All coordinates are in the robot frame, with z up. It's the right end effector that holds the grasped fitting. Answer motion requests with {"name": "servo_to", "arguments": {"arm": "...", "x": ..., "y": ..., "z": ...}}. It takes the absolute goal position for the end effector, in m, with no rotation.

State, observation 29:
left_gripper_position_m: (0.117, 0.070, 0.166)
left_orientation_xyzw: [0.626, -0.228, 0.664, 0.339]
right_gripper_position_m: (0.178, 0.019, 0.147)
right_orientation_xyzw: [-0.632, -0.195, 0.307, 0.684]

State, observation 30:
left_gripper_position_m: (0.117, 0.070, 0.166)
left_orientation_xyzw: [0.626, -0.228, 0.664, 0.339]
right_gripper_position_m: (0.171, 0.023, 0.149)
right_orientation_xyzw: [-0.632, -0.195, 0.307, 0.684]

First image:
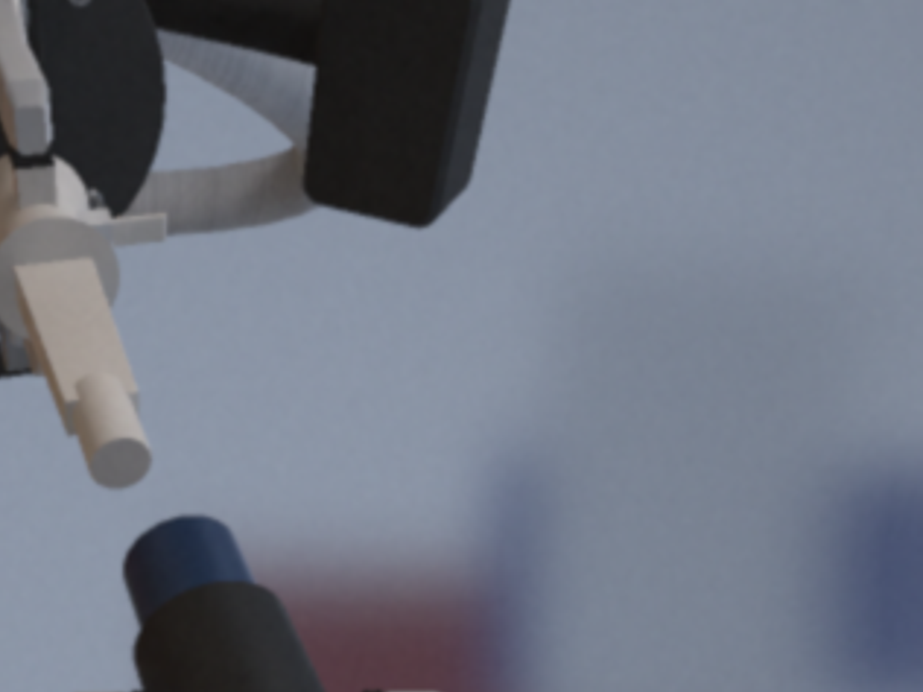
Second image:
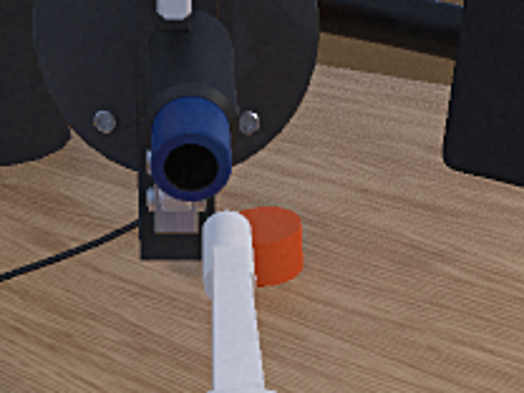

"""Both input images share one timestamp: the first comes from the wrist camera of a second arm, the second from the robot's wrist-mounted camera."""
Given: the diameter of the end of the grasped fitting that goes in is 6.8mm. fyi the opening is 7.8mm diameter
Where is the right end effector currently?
(0.171, 0.023, 0.149)
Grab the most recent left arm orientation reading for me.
[0.626, -0.228, 0.664, 0.339]
